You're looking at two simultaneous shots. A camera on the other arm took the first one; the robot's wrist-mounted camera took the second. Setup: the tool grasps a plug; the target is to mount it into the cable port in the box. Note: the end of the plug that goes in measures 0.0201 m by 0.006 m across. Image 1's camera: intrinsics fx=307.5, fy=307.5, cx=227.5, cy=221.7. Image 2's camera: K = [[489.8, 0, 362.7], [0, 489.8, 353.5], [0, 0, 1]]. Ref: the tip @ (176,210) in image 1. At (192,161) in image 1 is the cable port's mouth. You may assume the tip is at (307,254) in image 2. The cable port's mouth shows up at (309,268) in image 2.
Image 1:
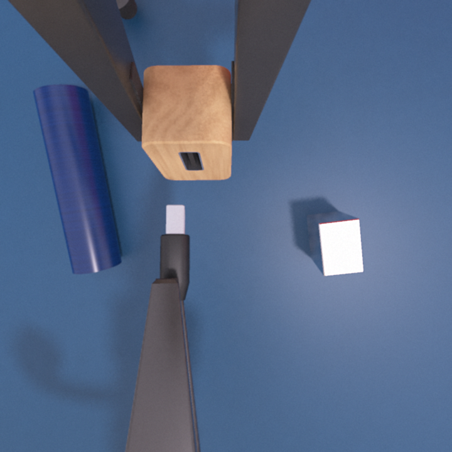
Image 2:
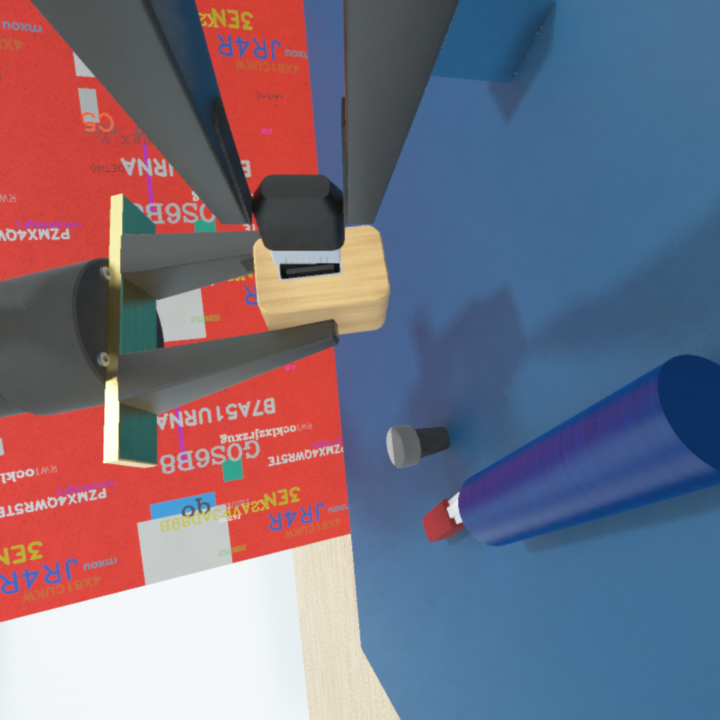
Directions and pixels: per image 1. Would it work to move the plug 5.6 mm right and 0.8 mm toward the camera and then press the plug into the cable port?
Not yet. Twist the plug 7° counterclockwise, as seen from its back end. Then make that move, and push it straight in.
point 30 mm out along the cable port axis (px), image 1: (191,241)
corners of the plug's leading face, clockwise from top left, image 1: (166,204), (184,204), (185,214), (169,214)
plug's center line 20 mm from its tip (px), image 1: (175,264)
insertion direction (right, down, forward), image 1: [-0.01, -0.99, 0.13]
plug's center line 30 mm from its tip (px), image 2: (296,190)
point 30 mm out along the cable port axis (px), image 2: (301,215)
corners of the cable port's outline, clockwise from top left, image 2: (279,263), (338,256), (341,272), (280,279)
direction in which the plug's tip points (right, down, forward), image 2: [-0.02, 0.32, 0.95]
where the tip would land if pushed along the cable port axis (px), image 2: (311,282)
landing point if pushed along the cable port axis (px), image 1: (177,162)
